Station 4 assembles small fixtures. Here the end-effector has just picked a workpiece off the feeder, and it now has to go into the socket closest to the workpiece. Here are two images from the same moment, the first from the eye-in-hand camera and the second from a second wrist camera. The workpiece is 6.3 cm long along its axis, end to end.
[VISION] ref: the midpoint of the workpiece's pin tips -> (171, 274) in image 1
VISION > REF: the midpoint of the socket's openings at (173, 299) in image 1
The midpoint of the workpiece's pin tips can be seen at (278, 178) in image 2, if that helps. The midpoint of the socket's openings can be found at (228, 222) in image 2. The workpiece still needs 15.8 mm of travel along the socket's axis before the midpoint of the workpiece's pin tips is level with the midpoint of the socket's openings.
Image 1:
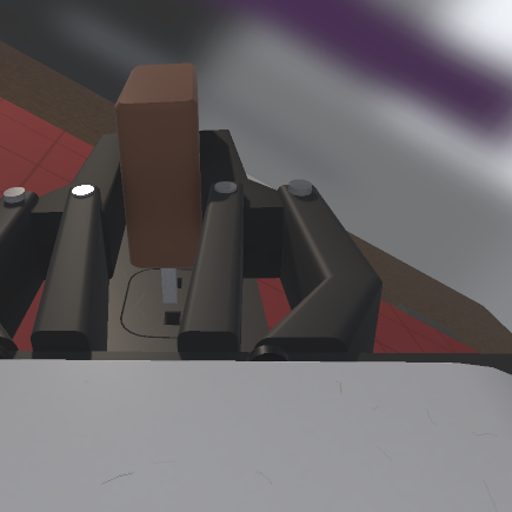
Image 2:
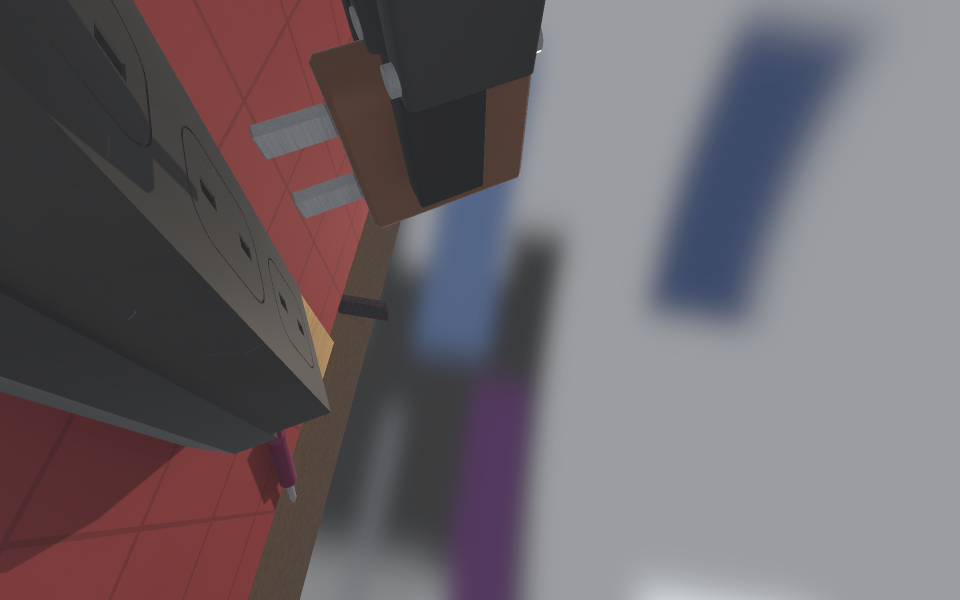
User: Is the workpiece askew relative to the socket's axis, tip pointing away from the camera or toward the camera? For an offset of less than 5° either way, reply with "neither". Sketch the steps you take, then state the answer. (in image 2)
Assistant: If it were straight, the workpiece would be seen about 85° from end-on
It's seen about 82° from end-on
Its back end leans 85 - 82 = 3° toward the camera, so its tip points away from the camera
Final answer: neither

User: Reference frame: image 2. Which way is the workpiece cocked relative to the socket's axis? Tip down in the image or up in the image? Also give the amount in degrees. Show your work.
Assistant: Tip at (278, 178)
50 mm back along its center line: (466, 115)
If it were straight, that would be at (468, 138)
The difference has a component of 22.4 px up in the image
At about 4.0 px/mm, that's 22.4 / 4.0 = 5.6 mm
Its back end leans asin(5.6 / 50) = 6° that way, so its tip points down in the image
Final answer: 6° down

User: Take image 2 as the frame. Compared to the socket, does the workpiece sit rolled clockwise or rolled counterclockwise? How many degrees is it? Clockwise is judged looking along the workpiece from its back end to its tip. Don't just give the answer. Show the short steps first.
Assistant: Across its tip, its midline runs from (249, 132) to (301, 213)
Matched to the socket, that would run from (249, 132) to (301, 213)
So it's rolled about 0°
Final answer: 0°

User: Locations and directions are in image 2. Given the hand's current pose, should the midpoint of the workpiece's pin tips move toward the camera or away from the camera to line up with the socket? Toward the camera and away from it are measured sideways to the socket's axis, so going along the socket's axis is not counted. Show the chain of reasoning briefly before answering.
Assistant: Image 2: tip at (278, 178), socket at (228, 222)
Image 1: tip at (171, 274), socket at (173, 299)
Let g be the gap along the axis, d the offset away from image 2's camera, and s the offset downward in image 2
s ≈ -7.7 mm
In image 2 it looks 13.9 mm out along the axis: 0.98 g + 0.2 d + 0.01 s = 13.9
In image 1 it looks -0.6 mm across the axis (right is positive): -0.67 d + 0.74 s = -0.6
Solving: g = 15.8 mm, d = -7.6 mm
Final answer: away

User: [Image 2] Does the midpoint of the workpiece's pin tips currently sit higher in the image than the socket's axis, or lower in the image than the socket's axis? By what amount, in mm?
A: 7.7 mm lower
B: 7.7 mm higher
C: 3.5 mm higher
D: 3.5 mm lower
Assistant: B

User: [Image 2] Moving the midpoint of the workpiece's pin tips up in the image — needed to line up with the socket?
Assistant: no
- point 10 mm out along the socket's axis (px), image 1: (173, 273)
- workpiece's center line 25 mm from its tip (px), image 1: (167, 205)
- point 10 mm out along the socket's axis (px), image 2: (269, 213)
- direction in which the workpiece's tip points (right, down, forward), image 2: [-0.91, 0.38, -0.17]
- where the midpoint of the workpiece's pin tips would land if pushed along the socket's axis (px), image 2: (208, 193)
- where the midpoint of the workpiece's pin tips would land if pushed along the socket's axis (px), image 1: (172, 317)

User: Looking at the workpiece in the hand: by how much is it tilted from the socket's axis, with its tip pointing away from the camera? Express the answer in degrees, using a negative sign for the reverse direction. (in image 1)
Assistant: 7

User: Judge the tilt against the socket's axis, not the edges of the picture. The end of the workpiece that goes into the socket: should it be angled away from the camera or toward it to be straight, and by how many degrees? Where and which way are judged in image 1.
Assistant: Toward the camera, 7°
